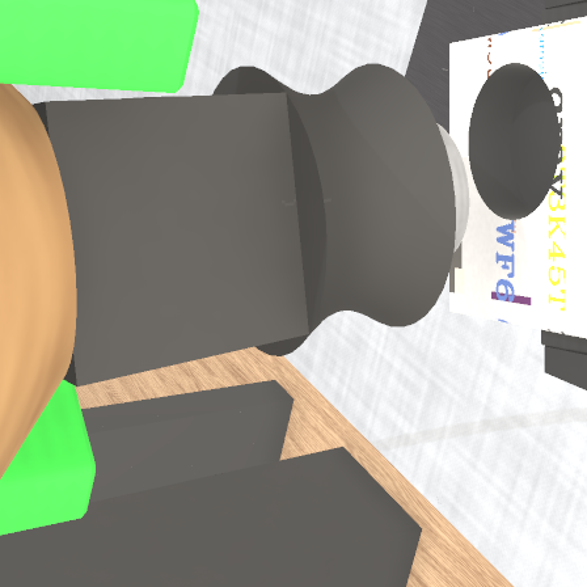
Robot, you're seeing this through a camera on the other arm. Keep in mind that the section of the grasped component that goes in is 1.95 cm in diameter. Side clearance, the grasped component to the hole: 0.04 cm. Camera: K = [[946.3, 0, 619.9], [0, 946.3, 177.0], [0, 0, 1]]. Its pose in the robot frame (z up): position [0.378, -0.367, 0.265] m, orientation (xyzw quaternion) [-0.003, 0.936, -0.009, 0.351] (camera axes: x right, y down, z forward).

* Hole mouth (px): [511, 141]
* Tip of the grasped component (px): [426, 190]
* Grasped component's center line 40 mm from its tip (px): [82, 233]
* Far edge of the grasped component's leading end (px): [388, 189]
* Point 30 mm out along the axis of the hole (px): [281, 134]
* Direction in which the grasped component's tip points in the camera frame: [0.71, -0.10, 0.70]
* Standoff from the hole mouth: 8.1 mm
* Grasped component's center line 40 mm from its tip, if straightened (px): [75, 194]
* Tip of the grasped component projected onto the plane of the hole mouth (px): [479, 189]
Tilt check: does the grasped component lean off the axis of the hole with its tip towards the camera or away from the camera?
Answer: Away
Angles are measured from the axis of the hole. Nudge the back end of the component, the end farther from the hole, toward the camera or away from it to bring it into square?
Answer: Away from it
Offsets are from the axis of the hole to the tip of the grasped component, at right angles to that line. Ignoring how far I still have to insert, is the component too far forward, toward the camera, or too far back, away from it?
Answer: It's too far back.
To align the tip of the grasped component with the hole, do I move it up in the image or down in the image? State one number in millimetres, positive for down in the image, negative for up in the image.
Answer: -6.4
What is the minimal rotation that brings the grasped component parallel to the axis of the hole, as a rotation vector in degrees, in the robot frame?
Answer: [6, 3, -1]
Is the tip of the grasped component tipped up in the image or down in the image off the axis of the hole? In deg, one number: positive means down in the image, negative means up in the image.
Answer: -6
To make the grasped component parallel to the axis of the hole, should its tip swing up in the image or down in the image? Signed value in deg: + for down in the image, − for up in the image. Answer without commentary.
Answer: +6
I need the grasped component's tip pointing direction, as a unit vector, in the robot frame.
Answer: [-0.07, -0.12, -0.99]
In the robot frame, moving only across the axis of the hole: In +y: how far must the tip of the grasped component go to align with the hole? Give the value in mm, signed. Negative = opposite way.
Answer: -6.3
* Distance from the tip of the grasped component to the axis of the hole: 9.6 mm
